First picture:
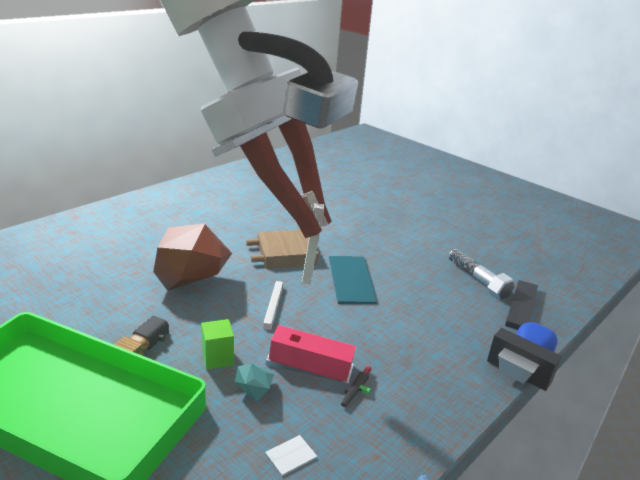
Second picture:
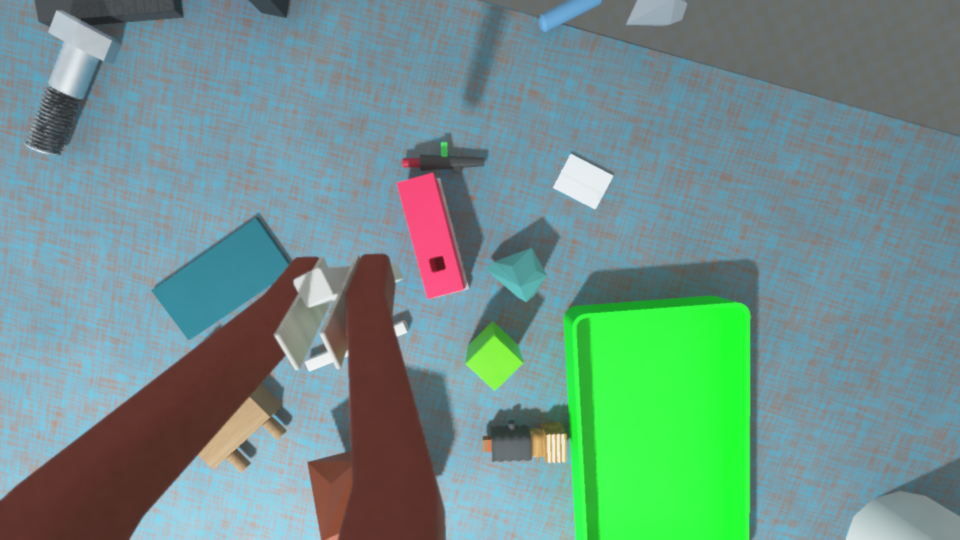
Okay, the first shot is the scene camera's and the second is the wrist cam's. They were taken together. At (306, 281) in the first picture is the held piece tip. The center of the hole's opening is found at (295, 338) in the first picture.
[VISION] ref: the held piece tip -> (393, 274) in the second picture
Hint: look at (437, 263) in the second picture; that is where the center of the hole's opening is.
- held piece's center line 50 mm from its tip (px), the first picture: (314, 232)
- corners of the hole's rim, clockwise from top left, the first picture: (292, 333), (301, 336), (299, 342), (289, 339)
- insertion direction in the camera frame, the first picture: [-0.14, 0.85, 0.51]
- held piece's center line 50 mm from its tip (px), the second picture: (351, 281)
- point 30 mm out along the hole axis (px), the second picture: (429, 264)
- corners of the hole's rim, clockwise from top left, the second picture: (428, 258), (442, 254), (446, 268), (432, 272)
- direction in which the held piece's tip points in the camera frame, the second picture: [0.04, -0.04, 1.00]
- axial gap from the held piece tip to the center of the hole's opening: 54.3 mm
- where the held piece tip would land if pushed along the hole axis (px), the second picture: (416, 270)
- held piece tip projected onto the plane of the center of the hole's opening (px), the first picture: (298, 328)

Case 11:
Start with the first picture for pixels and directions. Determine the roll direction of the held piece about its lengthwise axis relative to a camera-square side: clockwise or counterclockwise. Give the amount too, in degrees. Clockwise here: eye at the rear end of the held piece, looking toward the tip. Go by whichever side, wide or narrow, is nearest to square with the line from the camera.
Can't tell exactly from this view: probably between 28° clockwise and 13° counterclockwise. I'd look again from closer, or from another side.

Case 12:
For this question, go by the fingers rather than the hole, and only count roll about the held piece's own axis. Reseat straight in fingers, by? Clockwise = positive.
+24°

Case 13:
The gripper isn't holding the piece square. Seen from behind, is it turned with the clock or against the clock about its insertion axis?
It's turned against the clock.

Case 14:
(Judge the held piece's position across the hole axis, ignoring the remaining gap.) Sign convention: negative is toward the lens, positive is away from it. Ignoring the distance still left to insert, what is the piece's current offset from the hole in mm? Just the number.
13.5

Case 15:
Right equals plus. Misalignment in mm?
1.3 mm

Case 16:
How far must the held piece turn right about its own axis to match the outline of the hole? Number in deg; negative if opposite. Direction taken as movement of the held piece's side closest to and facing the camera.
-12

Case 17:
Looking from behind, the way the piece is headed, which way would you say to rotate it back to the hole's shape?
Clockwise.
